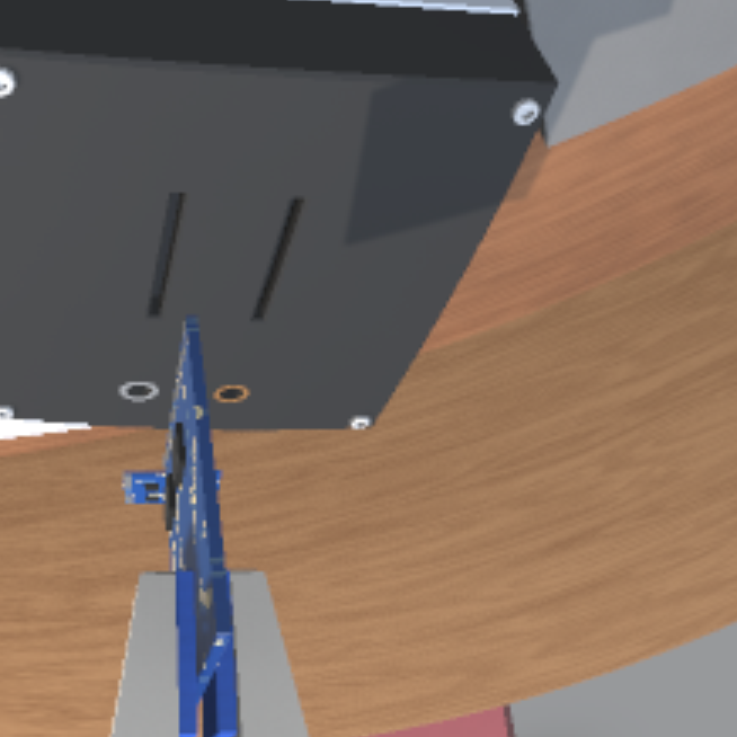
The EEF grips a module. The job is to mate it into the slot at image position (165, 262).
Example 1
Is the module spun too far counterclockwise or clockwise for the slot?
Counterclockwise
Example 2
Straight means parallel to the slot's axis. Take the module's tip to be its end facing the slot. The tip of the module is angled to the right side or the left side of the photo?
It is angled to the left side.
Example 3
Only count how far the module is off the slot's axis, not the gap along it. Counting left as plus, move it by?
1.6 mm
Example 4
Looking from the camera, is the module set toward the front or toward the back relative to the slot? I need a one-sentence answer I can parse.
It is set toward the front.
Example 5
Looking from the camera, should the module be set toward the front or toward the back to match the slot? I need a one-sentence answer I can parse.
It should be set toward the back.
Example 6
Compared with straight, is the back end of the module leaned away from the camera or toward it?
Toward the camera
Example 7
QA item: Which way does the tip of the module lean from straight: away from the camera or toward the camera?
The tip leans 5° away from the camera.
